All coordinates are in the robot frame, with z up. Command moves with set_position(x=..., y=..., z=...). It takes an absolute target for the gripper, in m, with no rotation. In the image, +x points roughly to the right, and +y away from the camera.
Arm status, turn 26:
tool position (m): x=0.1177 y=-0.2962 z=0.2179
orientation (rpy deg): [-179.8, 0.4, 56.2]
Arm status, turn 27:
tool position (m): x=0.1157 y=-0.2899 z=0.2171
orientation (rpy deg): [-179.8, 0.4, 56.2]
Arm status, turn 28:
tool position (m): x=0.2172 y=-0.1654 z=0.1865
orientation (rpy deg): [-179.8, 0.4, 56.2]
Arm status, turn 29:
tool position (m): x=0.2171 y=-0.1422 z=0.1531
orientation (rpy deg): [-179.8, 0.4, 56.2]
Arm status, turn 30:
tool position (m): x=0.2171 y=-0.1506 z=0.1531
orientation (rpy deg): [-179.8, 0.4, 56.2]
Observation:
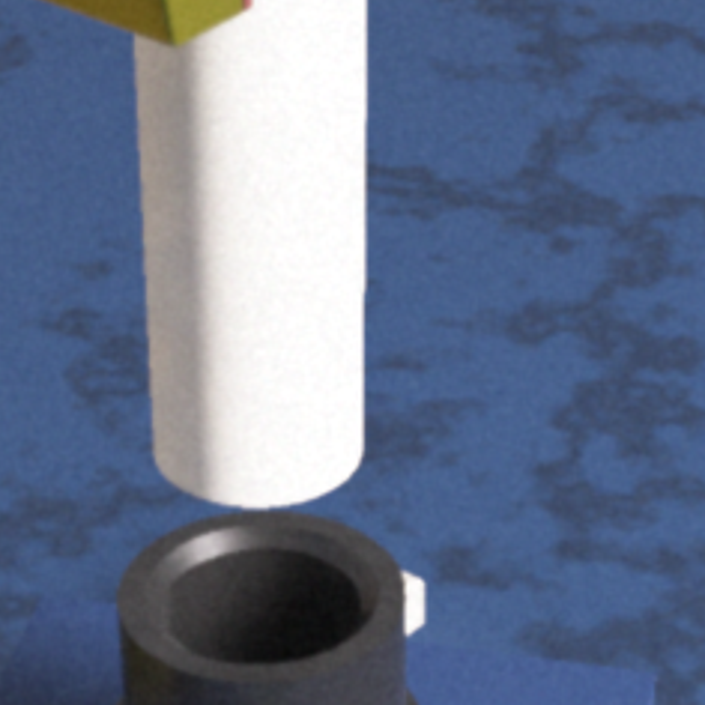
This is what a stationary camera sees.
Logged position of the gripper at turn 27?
x=0.1157 y=-0.2899 z=0.2171
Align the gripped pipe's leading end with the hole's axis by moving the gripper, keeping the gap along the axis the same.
set_position(x=0.2171, y=-0.1506, z=0.1531)
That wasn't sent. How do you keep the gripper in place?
set_position(x=0.2171, y=-0.1506, z=0.1531)
